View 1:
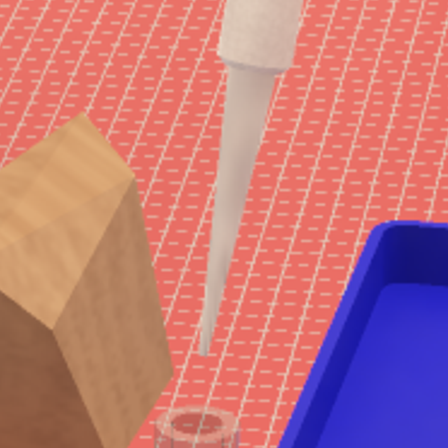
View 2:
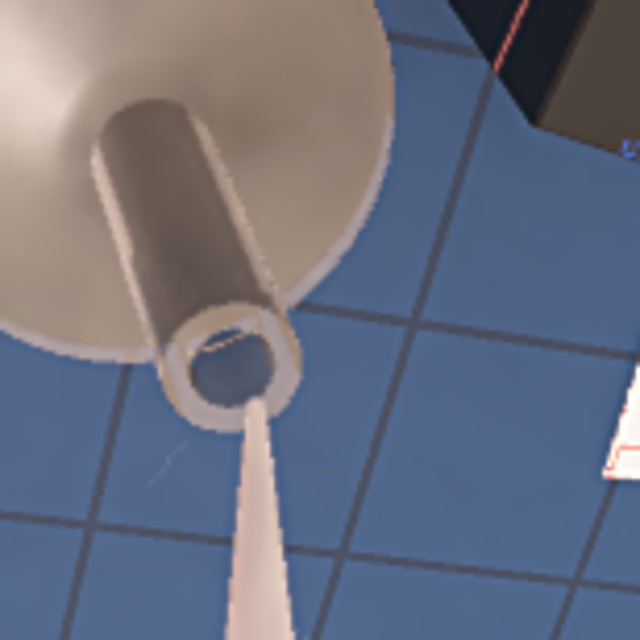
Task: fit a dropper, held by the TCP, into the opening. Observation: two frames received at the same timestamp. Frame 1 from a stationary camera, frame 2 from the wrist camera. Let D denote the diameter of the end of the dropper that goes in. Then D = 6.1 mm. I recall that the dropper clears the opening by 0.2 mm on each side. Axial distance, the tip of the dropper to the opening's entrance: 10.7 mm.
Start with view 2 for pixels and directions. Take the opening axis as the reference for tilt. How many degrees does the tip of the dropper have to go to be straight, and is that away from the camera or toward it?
7°, away from the camera
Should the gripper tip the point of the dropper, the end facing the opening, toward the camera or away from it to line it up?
Away from it
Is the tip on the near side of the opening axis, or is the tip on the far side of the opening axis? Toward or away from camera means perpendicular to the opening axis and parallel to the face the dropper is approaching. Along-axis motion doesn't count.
Near side
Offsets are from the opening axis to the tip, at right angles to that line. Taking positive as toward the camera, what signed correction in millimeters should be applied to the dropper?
-2.8 mm
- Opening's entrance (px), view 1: [197, 423]
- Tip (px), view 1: [203, 355]
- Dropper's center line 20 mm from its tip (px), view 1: [230, 199]
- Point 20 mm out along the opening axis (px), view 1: [199, 277]
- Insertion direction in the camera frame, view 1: [-0.01, 0.93, 0.37]
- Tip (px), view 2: [256, 405]
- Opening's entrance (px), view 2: [232, 368]
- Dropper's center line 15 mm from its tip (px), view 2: [258, 551]
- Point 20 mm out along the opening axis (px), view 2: [284, 508]
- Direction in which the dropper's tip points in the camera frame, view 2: [-0.03, -0.79, 0.61]
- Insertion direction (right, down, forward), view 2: [-0.21, -0.65, 0.73]
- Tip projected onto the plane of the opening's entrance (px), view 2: [228, 334]
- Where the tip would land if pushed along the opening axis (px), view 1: [201, 433]
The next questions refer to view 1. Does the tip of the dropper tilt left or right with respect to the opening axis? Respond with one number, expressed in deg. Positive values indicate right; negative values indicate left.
-9
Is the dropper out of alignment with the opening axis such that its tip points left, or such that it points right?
Left
